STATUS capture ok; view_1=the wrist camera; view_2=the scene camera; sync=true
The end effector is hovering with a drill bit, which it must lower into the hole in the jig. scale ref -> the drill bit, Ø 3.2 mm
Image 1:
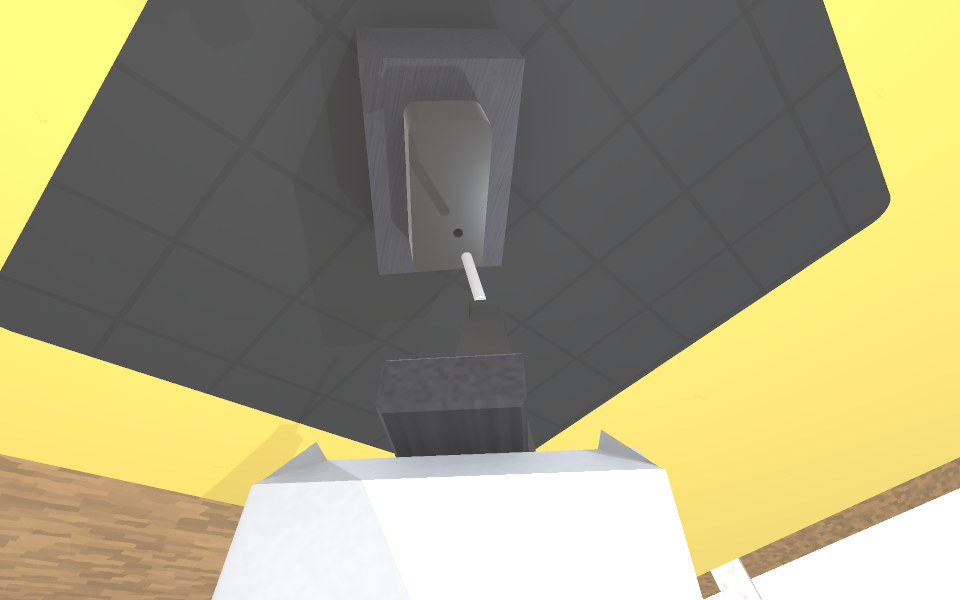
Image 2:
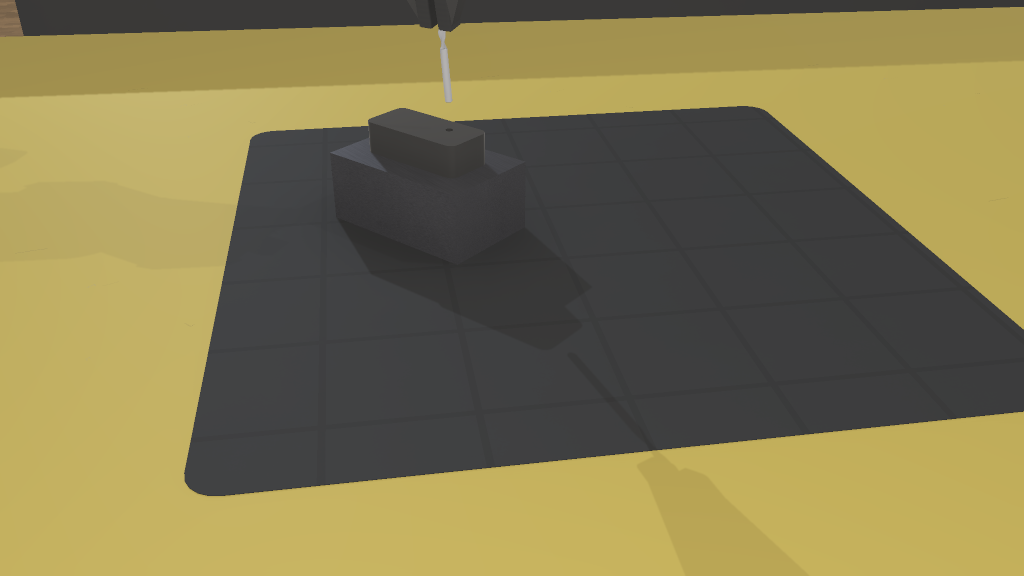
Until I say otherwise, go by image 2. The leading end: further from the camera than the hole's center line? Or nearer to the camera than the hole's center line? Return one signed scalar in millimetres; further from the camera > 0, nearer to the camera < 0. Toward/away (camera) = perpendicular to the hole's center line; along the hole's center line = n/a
0
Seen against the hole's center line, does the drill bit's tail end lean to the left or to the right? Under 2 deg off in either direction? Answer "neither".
left
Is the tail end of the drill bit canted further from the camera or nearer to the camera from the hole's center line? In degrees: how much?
3 deg further
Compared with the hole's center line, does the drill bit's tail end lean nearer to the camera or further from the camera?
further
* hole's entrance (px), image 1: [458, 233]
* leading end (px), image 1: [466, 256]
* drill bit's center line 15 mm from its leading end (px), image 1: [475, 283]
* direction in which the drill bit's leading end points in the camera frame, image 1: [-0.19, -0.60, 0.78]
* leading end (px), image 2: [448, 101]
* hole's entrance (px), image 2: [449, 129]
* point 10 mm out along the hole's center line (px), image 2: [448, 108]
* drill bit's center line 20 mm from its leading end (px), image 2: [444, 56]
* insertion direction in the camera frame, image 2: [0.00, 0.87, 0.49]
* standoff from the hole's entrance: 13 mm
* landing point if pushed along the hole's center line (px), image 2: [449, 129]
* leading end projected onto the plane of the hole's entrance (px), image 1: [459, 233]
